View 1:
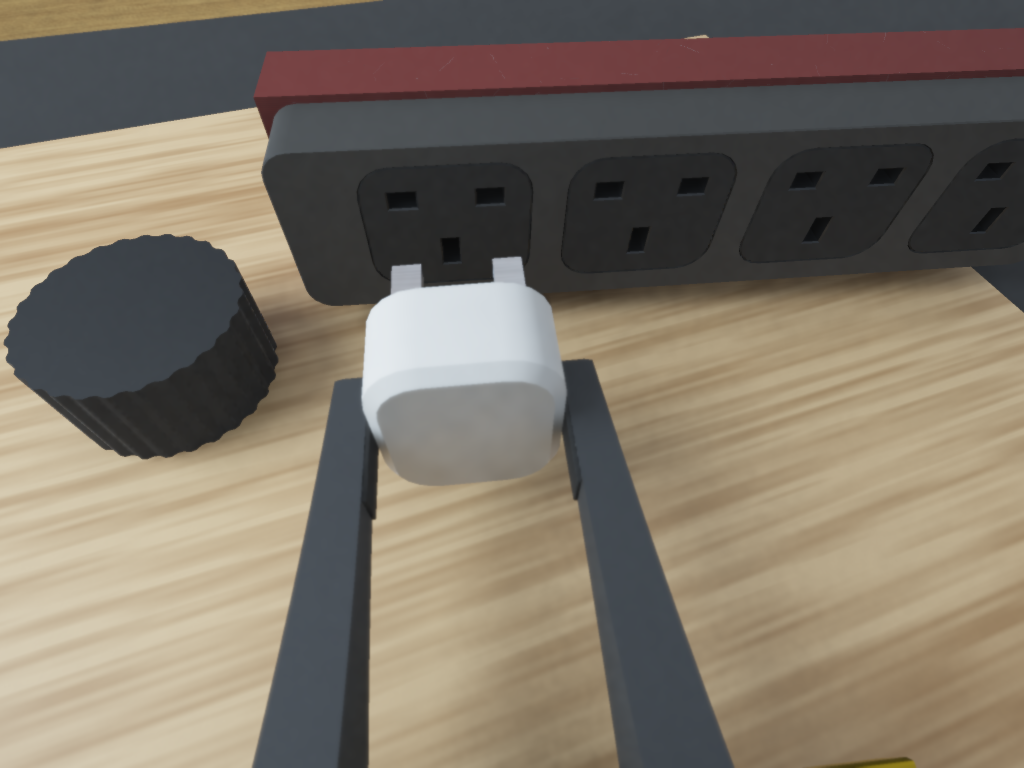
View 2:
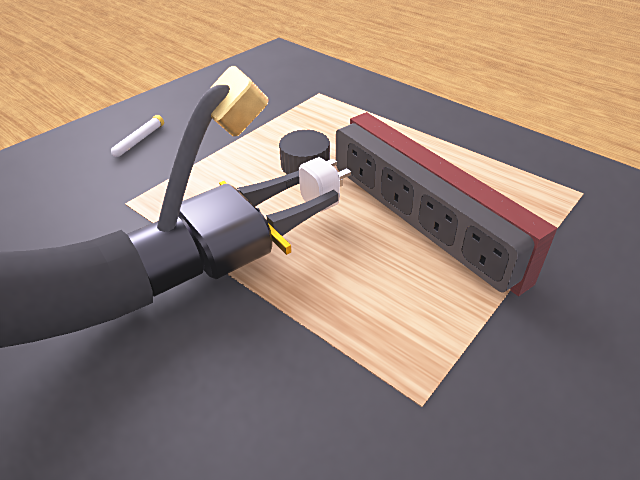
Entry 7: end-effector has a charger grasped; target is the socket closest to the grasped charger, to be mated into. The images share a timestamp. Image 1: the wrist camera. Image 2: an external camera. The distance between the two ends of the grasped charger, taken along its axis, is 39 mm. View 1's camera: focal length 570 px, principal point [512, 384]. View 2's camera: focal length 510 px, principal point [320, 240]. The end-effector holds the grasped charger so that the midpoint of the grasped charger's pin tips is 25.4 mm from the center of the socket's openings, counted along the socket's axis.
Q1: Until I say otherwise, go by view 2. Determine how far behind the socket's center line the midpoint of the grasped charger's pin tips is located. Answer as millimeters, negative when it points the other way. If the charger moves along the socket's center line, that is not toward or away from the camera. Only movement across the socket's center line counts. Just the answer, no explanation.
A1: -2.2

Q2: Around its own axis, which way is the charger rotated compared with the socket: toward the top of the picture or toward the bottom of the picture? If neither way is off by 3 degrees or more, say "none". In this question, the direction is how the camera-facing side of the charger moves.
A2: none

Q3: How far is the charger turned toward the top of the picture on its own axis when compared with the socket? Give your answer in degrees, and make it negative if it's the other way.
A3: 1
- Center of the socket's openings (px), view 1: [449, 229]
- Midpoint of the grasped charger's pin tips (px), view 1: [460, 296]
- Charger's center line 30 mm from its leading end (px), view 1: [467, 402]
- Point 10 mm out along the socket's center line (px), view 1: [450, 255]
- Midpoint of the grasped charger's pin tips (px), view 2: [342, 174]
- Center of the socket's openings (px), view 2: [361, 165]
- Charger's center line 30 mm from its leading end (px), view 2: [317, 186]
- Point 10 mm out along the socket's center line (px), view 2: [353, 169]
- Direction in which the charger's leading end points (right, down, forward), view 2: [0.81, -0.41, 0.42]
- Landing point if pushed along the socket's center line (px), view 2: [362, 165]
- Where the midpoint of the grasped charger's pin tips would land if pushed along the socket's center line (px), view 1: [456, 225]
